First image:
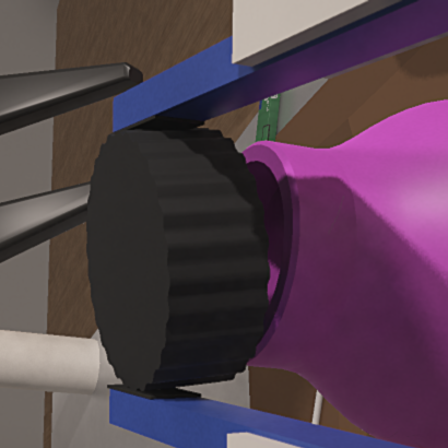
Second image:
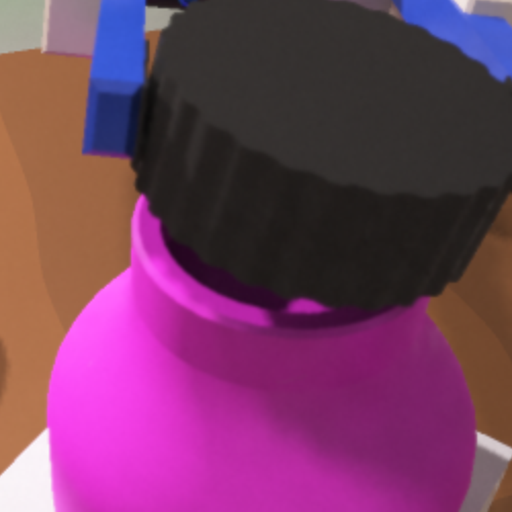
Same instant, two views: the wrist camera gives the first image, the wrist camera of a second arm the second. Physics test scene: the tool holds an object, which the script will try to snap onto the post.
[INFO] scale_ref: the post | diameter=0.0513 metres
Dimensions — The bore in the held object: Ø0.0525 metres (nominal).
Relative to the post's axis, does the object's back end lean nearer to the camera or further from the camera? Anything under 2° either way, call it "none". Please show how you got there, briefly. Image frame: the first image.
If it were straight, the object would be seen about 69° from end-on
It's seen about 66° from end-on
Its back end leans 69 - 66 = 3° nearer to the camera, so its leading end points further from the camera
=> nearer
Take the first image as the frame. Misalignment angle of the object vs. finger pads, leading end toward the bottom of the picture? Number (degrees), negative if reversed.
-5
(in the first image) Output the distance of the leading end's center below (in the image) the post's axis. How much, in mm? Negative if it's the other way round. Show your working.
Leading end at [207, 256], post at [239, 252]
Gap along the axis ≈ 7.7 mm
Pushed straight on, it lands at [239, 260]
Its miss has a component of 7.5 px toward the bottom of the picture
Scale that way ≈ 4.38 px/mm
Offset = 7.5 / 4.38 = 1.7 mm
=> 1.7
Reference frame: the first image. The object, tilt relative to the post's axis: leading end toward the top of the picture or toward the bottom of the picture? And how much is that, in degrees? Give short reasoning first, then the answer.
Leading end at [207, 256]
20 mm back along its center line: [124, 262]
If it were straight, that would be at [123, 245]
The difference has a component of 16.6 px toward the bottom of the picture
At about 4.54 px/mm, that's 16.6 / 4.54 = 3.7 mm
Its back end leans asin(3.7 / 20) = 11° that way, so its leading end points toward the top of the picture
=> up, 11°
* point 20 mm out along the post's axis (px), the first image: [157, 242]
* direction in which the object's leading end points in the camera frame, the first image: [0.96, -0.08, 0.26]
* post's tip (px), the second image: [283, 224]
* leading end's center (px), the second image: [300, 188]
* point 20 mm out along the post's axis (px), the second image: [299, 126]
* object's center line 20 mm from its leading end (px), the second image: [342, 83]
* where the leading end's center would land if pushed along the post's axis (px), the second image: [294, 225]
